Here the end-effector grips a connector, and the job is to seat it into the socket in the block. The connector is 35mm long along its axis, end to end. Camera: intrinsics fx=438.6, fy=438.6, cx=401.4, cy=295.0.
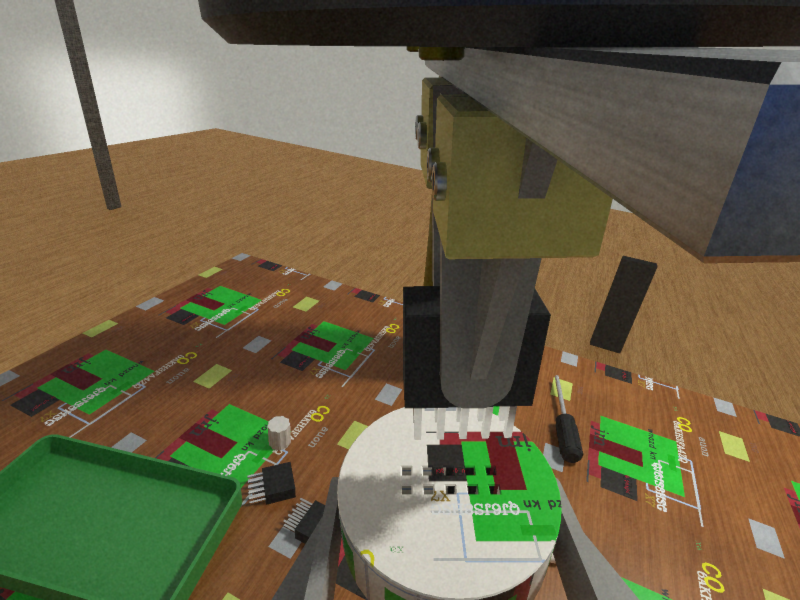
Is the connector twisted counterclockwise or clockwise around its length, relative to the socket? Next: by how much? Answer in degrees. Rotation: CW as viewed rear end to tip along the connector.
2° counterclockwise
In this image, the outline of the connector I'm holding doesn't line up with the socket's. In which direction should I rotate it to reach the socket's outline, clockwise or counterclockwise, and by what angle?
Clockwise, 2°.
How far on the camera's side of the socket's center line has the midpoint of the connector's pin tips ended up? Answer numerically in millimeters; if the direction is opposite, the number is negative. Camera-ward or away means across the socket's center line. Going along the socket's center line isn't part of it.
-4.8
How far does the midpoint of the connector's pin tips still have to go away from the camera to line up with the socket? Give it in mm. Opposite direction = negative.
-4.8
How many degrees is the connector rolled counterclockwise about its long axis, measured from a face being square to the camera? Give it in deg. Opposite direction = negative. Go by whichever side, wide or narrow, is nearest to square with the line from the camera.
12
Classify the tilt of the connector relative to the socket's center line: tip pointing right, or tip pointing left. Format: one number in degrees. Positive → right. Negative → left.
0
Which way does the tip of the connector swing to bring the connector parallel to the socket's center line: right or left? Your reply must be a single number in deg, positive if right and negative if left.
0
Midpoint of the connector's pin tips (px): [460, 427]
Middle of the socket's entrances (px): [449, 479]
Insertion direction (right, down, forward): [0.00, 0.86, 0.51]
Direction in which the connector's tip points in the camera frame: [0.00, 0.86, 0.51]
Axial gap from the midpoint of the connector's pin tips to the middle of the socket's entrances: 12.5 mm
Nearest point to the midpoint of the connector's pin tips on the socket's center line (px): [452, 443]
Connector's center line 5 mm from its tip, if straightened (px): [462, 411]
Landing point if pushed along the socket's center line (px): [457, 463]
